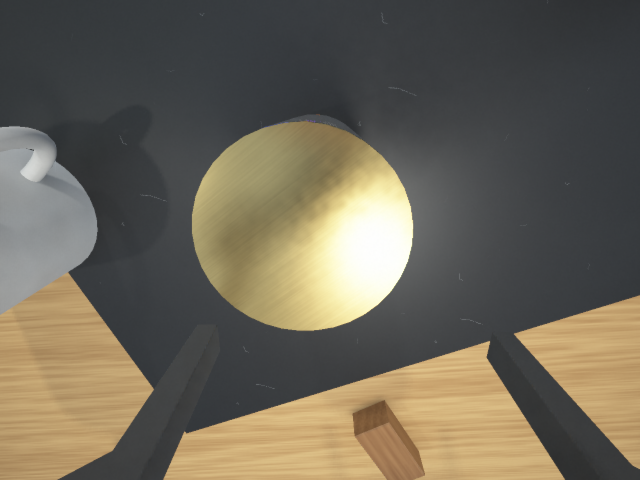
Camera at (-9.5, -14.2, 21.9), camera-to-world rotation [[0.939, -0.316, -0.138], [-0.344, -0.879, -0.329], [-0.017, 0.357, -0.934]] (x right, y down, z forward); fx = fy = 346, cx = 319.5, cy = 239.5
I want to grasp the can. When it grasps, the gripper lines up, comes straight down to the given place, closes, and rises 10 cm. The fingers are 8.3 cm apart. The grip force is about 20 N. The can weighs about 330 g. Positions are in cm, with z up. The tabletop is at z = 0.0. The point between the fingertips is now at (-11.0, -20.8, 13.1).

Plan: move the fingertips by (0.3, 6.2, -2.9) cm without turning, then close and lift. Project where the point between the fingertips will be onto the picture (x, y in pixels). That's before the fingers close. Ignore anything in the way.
(295, 134)

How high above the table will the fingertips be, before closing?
10.1 cm

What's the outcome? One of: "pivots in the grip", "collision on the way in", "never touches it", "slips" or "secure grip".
slips

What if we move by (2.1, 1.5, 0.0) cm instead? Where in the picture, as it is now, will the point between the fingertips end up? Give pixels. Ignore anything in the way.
(406, 281)

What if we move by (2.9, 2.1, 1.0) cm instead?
(440, 269)

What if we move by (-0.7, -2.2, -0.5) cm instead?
(354, 388)

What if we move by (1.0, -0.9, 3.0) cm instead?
(415, 441)

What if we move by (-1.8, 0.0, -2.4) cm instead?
(304, 315)

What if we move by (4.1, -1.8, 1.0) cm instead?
(514, 376)
